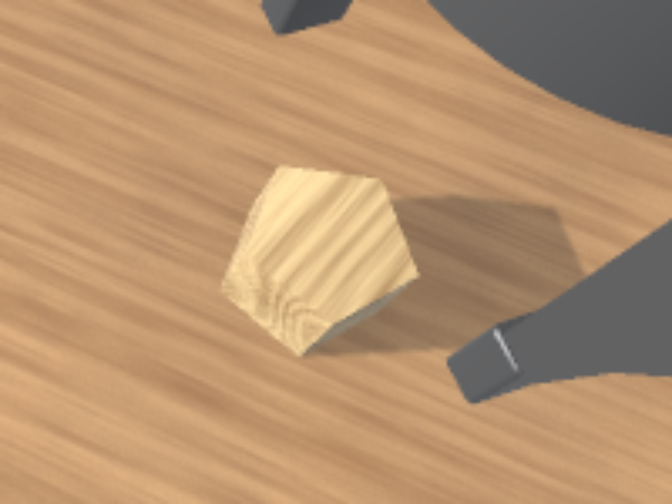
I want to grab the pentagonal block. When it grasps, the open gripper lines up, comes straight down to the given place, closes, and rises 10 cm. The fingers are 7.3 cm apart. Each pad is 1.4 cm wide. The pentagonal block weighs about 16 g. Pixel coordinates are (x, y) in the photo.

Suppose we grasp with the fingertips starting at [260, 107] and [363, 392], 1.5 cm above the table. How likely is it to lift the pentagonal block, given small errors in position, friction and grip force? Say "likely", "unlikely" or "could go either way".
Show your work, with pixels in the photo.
Way in: clear.
The fingers overlap it by 1.2 cm from their tips.
Width at the pads: 3.8 cm
Once gripped, the pads press on it head-on.
Weight: about 16 g
Center of mass: [314, 258], 0.1 cm horizontally from the middle of where it's gripped
The pads can hold that.
Answer: likely
